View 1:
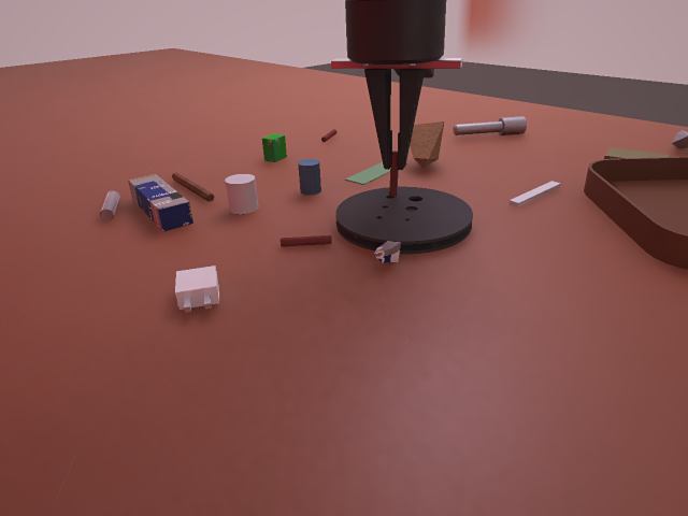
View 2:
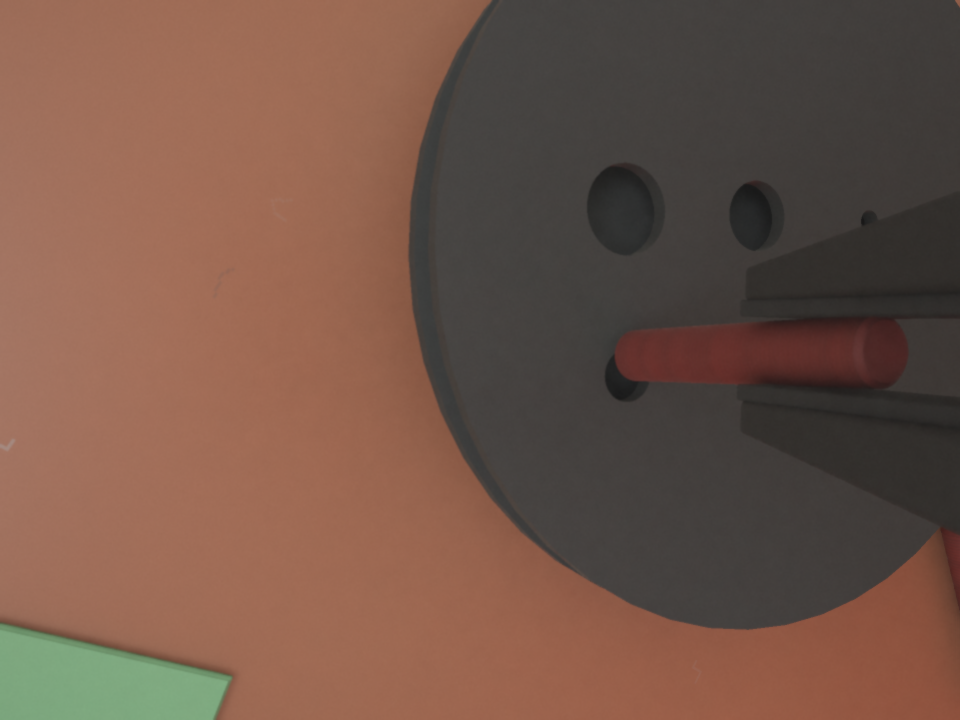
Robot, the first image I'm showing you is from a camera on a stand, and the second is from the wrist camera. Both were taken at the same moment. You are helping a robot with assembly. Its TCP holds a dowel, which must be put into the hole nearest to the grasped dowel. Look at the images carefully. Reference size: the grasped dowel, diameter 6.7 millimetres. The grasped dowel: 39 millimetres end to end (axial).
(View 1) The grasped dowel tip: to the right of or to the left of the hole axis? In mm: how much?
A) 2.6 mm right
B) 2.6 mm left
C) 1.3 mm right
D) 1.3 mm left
A
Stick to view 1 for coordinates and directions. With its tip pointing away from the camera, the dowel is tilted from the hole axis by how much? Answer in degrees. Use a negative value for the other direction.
+1
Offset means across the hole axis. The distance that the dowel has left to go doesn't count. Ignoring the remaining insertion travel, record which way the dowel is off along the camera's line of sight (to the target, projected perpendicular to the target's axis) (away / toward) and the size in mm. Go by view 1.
Toward, 0.7 mm
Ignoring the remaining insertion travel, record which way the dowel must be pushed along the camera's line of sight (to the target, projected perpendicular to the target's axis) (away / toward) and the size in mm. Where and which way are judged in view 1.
Away, 0.7 mm
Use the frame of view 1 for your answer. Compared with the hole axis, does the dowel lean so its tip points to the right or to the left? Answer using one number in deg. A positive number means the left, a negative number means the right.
+2
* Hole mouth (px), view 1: [390, 196]
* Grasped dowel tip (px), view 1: [393, 195]
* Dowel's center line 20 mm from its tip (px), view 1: [394, 173]
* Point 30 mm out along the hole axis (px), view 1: [390, 163]
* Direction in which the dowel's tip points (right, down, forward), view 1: [0.00, 0.87, 0.49]
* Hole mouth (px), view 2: [627, 375]
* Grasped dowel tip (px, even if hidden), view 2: [634, 355]
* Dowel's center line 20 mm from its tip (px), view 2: [738, 353]
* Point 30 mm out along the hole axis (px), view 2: [796, 391]
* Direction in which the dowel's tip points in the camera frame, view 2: [-0.40, 0.00, 0.92]
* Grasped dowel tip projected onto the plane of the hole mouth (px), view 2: [628, 355]
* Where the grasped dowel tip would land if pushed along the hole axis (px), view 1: [393, 197]
